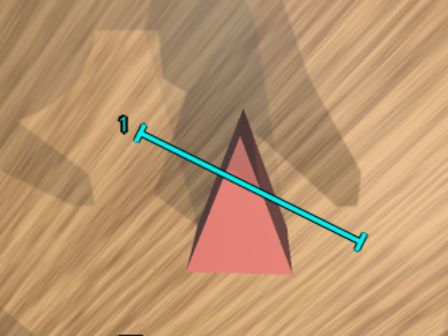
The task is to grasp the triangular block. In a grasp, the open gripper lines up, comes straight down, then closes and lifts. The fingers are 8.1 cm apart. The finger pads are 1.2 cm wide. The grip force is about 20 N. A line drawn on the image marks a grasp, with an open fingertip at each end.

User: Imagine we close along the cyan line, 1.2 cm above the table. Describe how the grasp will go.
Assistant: It's held firmly, and lifts cleanly.
